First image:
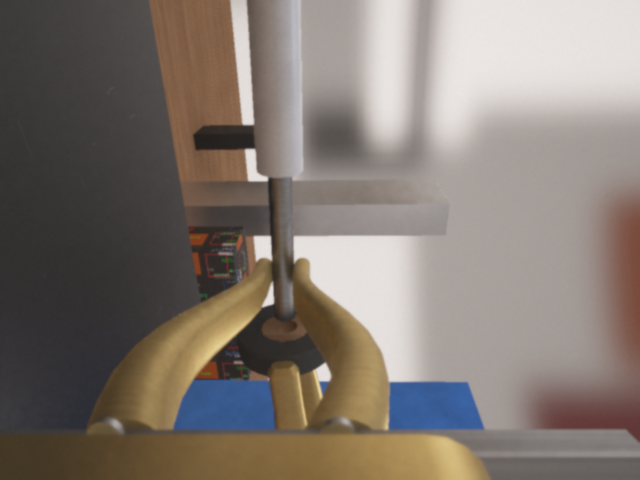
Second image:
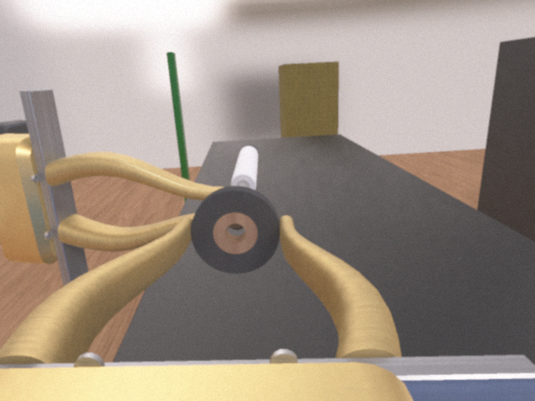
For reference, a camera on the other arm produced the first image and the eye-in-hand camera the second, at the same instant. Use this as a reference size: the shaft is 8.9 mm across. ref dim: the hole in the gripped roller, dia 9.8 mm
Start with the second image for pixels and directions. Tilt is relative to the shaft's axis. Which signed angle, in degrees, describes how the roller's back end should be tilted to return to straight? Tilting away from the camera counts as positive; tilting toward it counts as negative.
+2°

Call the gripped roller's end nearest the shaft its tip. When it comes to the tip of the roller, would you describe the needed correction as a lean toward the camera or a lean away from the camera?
Toward
